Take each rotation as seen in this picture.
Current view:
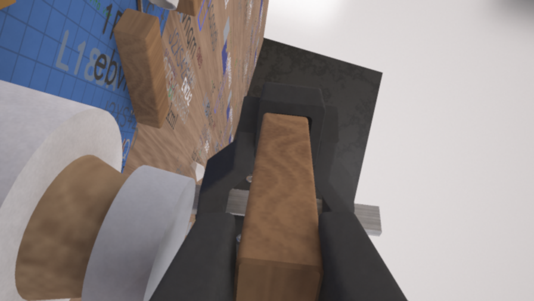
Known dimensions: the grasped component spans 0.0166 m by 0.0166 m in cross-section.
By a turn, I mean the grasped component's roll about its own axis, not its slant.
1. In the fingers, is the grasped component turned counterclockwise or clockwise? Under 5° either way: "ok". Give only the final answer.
Clockwise

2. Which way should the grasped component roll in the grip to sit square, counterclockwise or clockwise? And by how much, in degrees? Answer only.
Counterclockwise, 6.7°
